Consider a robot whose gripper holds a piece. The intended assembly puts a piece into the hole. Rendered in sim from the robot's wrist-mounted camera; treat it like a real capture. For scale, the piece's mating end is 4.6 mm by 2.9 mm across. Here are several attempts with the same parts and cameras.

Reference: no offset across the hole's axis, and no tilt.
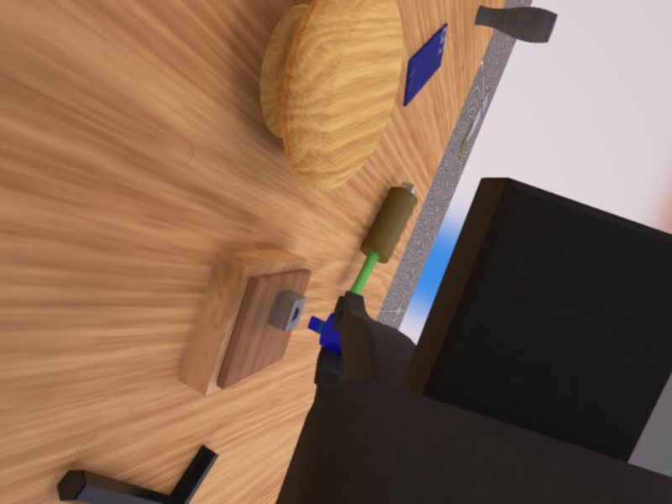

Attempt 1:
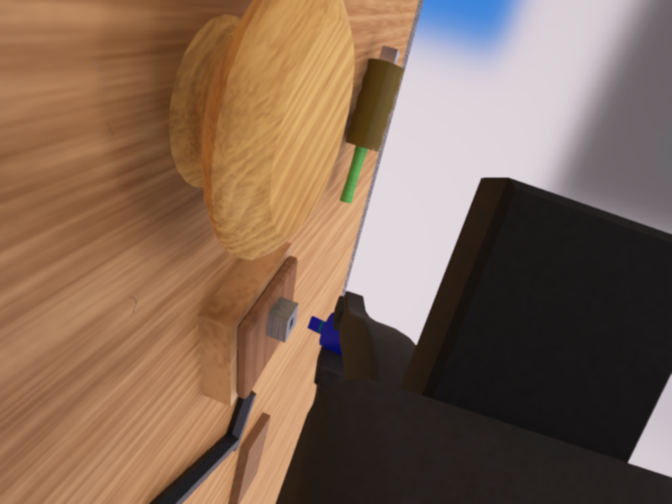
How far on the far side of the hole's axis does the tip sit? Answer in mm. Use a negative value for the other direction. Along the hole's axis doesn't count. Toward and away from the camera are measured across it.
-5.1
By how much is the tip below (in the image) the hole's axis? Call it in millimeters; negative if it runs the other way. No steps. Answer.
-2.8
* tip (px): (310, 321)
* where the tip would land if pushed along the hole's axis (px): (292, 314)
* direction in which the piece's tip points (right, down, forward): [-0.87, -0.36, 0.33]

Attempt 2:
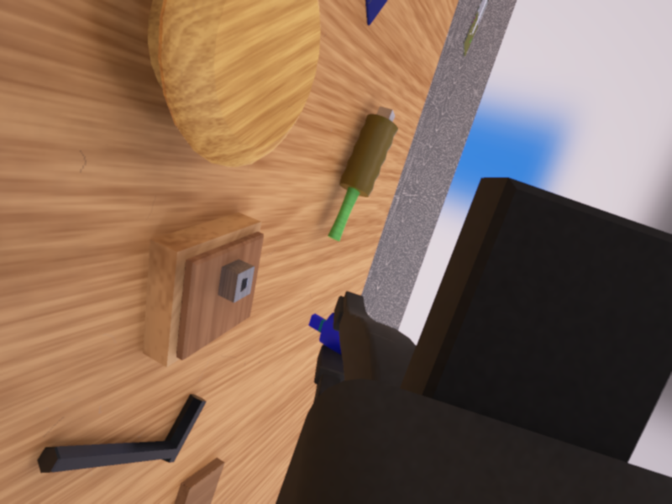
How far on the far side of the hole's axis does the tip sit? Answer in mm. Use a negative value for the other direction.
3.0
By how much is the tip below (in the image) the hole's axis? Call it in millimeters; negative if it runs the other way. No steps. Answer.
0.8
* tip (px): (311, 318)
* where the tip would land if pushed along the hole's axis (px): (247, 288)
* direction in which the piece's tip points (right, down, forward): [-0.84, -0.43, 0.33]

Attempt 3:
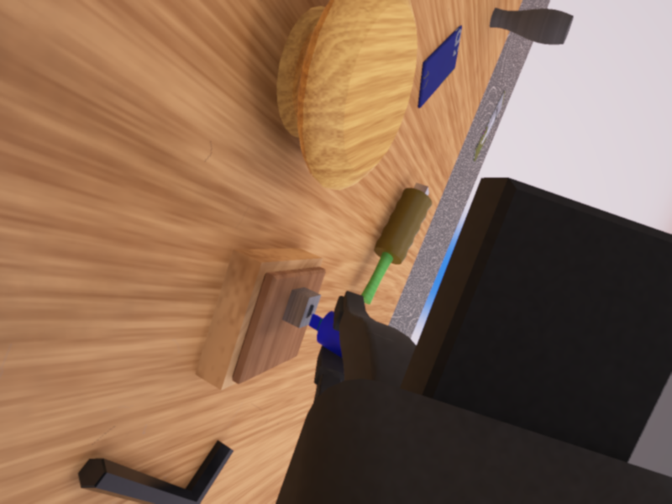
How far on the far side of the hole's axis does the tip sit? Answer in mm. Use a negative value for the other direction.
-0.1
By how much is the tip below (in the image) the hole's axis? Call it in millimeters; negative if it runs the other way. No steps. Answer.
2.1
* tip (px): (312, 319)
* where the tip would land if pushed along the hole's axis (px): (307, 316)
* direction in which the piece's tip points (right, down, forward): [-0.75, -0.35, 0.57]

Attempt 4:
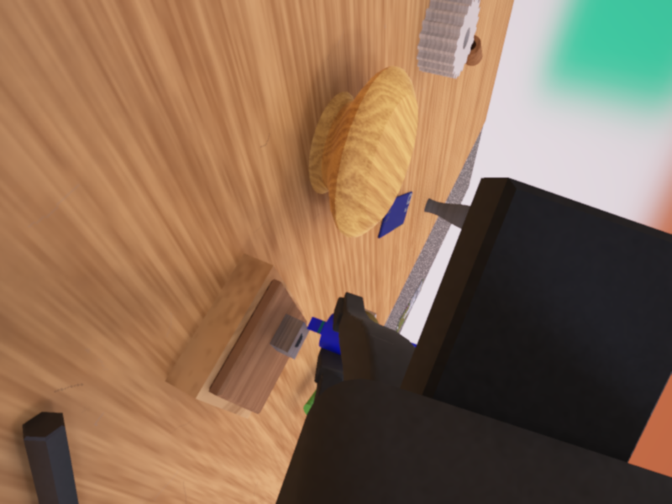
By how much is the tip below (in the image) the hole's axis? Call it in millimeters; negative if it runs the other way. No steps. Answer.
-6.6
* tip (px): (310, 323)
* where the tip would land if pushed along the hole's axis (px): (307, 322)
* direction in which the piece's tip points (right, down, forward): [-0.91, -0.29, 0.30]

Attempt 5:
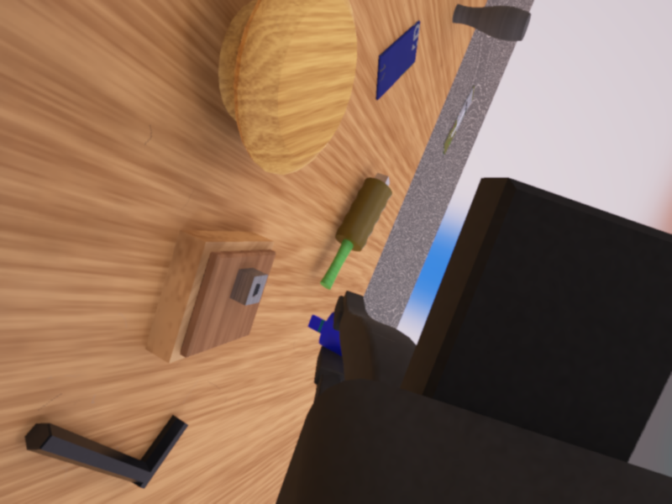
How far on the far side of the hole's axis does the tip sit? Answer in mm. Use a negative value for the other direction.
-4.3
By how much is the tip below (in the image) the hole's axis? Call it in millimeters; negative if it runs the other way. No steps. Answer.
1.1
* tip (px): (311, 320)
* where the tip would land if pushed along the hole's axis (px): (250, 290)
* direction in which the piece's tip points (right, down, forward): [-0.86, -0.39, 0.33]

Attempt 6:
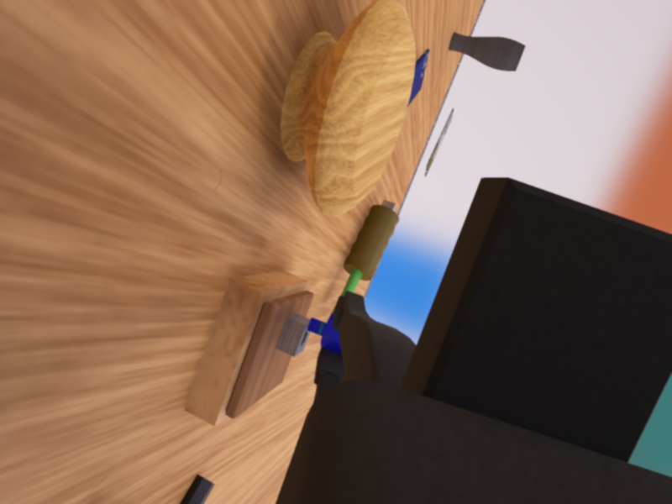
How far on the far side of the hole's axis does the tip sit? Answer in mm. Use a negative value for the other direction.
-2.3
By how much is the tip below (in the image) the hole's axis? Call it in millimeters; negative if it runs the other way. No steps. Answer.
-5.4
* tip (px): (310, 323)
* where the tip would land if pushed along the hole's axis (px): (309, 322)
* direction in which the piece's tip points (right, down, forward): [-0.91, -0.32, 0.25]

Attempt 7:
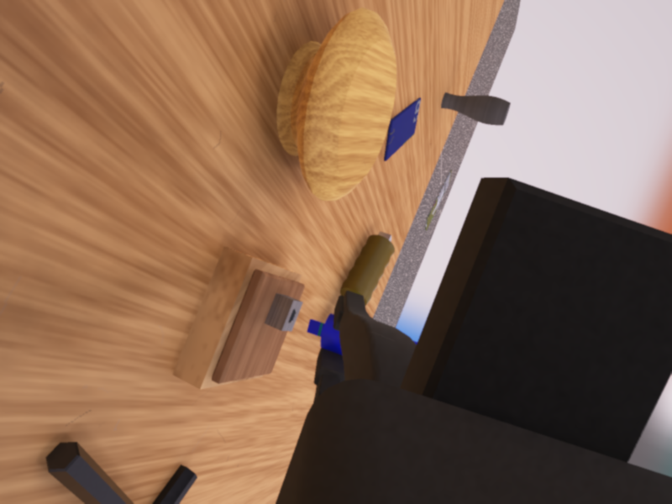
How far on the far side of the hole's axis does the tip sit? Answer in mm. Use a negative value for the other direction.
-4.9
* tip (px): (309, 324)
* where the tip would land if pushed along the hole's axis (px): (287, 315)
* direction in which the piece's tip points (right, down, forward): [-0.92, -0.26, 0.30]
